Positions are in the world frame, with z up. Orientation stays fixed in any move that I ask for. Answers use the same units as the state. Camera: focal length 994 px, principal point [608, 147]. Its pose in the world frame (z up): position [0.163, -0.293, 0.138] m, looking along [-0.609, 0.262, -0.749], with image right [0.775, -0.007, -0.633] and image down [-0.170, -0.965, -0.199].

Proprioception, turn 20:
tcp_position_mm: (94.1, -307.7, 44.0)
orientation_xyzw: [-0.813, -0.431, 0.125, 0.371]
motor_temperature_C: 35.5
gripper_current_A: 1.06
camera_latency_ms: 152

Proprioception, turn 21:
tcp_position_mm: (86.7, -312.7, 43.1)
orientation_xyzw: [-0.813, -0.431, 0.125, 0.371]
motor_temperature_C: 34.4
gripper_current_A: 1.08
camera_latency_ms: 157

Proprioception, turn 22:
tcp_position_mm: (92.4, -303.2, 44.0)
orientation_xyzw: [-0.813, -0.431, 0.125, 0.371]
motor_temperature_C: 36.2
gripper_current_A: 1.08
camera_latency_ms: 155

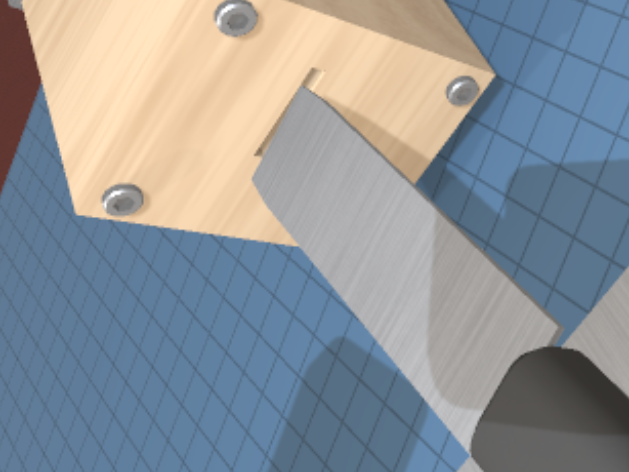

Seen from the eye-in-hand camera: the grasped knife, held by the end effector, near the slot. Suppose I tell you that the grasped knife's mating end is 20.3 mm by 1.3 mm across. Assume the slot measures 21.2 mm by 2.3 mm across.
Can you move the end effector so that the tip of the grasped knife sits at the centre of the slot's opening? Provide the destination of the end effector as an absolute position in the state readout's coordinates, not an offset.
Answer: (85.3, -297.1, 37.7)
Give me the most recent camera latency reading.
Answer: 155 ms
